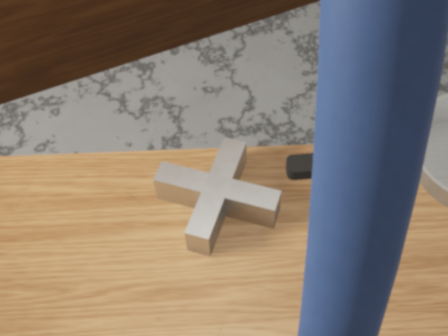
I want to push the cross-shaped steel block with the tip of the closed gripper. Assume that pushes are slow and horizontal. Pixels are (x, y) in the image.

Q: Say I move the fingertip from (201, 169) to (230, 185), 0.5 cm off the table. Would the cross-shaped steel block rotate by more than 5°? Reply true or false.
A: true
